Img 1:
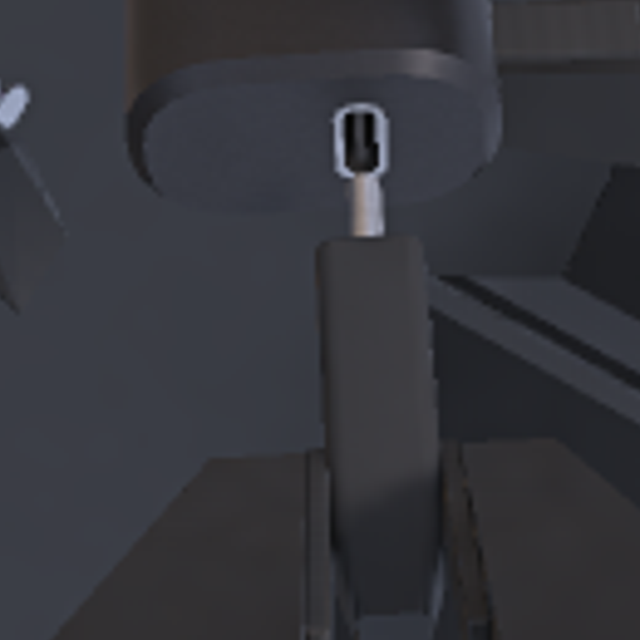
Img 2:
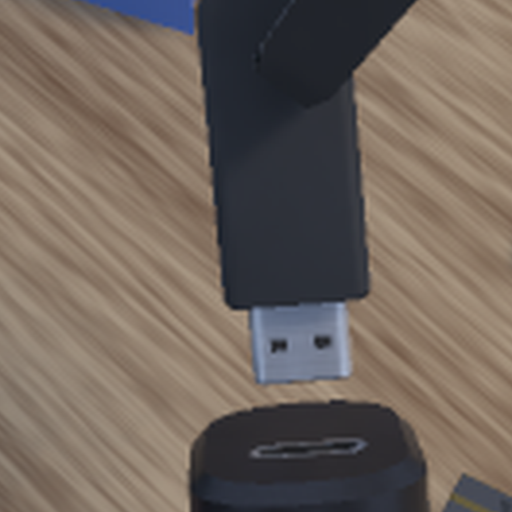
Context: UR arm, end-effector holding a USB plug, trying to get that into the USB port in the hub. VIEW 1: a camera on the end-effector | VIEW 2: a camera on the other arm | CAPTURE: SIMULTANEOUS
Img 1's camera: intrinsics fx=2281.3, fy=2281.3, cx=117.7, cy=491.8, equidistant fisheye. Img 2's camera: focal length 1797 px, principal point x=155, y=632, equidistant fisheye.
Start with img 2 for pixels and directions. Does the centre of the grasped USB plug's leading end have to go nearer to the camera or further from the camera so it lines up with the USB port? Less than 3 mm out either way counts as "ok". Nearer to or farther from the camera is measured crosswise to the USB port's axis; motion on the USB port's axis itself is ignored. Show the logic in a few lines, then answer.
Img 2: tip at x=303, y=379, USB port at x=308, y=449
Img 1: tip at x=364, y=203, USB port at x=360, y=142
Let g be the gap along the axis, d the offset away from img 2's camera, and s the offset to the right in img 2
s ≈ 0.1 mm
In img 2 it looks 5.8 mm out along the axis: 0.97 g + 0.26 d = 5.8
In img 1 it looks -0.1 mm across the axis (right is positive): -1.0 d + 0.03 s = -0.1
Solving: g = 6.0 mm, d = 0.1 mm
Final answer: ok
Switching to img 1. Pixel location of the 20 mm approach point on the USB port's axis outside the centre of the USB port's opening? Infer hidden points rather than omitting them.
x=376, y=355
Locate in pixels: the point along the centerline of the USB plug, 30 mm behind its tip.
x=388, y=546
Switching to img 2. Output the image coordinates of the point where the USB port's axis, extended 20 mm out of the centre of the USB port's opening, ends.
x=288, y=214
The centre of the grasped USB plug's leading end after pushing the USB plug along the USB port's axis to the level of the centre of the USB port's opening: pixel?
x=309, y=448
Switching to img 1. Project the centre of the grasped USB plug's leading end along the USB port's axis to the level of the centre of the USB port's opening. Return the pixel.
x=359, y=141
